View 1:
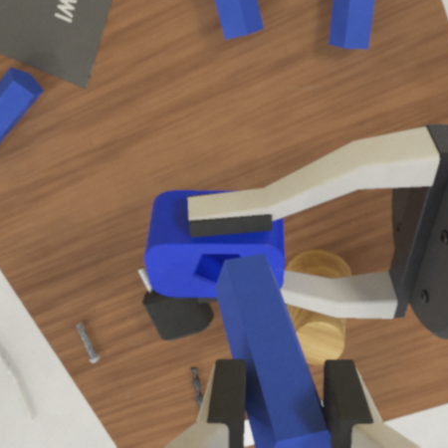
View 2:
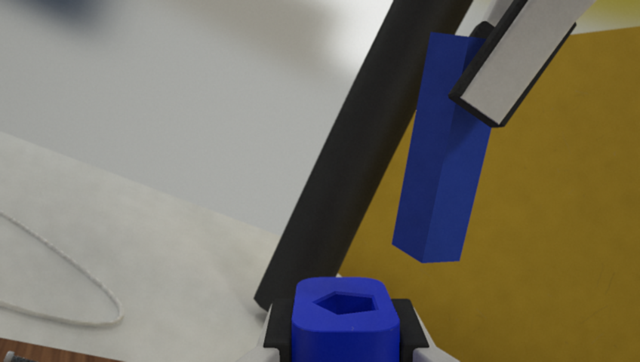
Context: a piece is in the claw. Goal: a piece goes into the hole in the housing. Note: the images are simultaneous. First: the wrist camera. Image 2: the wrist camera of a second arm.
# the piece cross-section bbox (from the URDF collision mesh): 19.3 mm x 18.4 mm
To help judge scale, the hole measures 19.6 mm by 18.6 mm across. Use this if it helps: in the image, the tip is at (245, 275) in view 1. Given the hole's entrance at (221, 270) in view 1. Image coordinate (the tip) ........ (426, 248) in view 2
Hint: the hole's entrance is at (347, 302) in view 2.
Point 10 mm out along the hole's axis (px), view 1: (220, 293)
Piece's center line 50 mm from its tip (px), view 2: (463, 73)
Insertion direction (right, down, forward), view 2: [0.00, 1.00, 0.09]
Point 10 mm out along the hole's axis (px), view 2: (347, 270)
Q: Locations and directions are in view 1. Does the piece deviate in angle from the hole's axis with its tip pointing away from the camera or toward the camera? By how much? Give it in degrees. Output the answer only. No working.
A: Away, 7 degrees
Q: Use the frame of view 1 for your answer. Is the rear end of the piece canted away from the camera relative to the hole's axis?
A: No
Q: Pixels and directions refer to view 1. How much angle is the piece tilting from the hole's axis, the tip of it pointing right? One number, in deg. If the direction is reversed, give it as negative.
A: -13
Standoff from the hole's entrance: 19 mm
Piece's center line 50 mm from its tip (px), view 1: (290, 420)
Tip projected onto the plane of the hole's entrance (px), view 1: (246, 228)
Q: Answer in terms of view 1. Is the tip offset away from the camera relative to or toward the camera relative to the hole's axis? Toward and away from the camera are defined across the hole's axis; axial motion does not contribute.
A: Toward
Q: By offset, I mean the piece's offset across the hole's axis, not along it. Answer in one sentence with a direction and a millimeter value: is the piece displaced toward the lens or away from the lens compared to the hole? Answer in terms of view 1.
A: It is displaced 23 mm toward the lens.
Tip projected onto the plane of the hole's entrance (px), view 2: (424, 312)
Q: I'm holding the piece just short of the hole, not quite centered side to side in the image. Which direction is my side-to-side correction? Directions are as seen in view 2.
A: Leftward.
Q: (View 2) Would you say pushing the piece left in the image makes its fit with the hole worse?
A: No
